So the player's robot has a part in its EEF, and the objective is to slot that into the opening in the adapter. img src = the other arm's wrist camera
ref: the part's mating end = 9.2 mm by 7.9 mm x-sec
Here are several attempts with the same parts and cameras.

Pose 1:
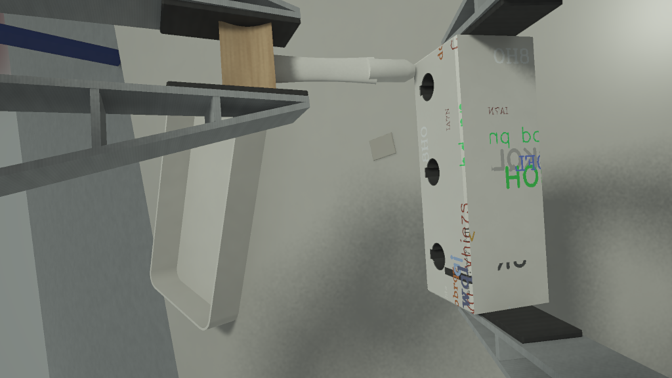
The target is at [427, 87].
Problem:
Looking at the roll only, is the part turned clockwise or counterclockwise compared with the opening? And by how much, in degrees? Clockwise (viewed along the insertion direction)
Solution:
8° counterclockwise
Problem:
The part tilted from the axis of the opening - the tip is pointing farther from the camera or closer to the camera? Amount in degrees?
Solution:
0°
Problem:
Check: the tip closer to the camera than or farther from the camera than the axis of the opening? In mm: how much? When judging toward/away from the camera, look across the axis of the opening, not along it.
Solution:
10.3 mm farther
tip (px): [412, 71]
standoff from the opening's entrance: 1.0 mm

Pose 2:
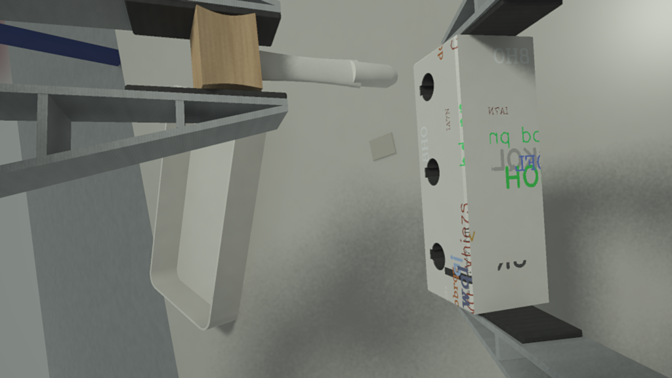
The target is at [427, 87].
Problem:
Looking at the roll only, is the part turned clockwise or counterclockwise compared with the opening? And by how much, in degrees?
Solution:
10° counterclockwise
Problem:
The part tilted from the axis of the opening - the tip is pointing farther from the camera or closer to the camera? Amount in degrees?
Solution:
11° farther
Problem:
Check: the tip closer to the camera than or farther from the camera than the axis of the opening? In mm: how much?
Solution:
7.9 mm farther
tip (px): [393, 77]
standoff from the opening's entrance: 9.1 mm

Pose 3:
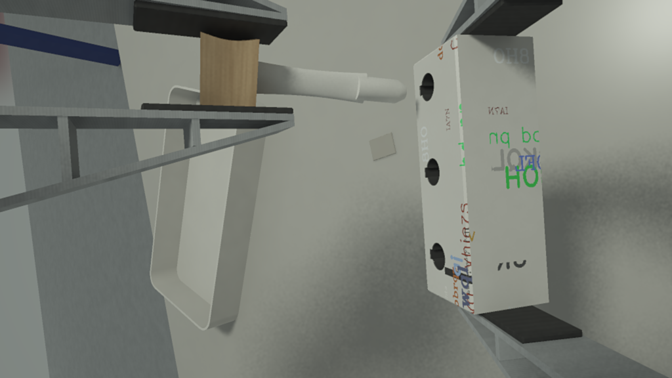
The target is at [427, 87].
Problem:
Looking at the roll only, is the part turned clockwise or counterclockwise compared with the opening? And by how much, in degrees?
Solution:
20° clockwise
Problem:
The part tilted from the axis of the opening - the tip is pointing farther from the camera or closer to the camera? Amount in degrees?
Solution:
1° farther
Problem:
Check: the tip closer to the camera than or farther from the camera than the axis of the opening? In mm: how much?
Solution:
3.3 mm farther
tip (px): [403, 92]
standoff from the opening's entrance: 7.2 mm

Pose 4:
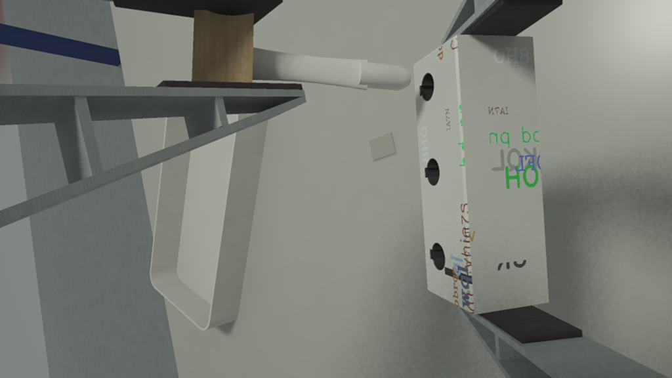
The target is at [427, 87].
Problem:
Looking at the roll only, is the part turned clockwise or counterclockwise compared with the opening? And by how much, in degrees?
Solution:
3° counterclockwise
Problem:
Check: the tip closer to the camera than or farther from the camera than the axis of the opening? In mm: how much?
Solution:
2.1 mm closer
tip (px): [408, 79]
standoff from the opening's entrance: 8.2 mm

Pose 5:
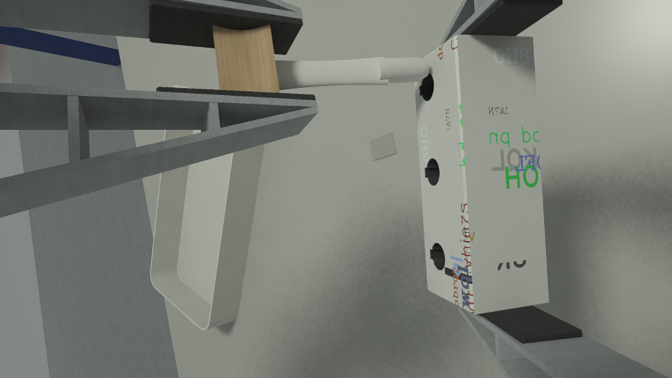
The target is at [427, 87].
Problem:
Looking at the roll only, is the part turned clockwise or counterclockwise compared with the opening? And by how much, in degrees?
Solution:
14° counterclockwise
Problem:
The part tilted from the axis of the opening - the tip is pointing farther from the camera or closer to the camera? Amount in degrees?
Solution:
1° farther
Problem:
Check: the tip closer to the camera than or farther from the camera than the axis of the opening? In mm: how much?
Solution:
2.1 mm closer
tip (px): [425, 69]
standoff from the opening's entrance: 2.0 mm
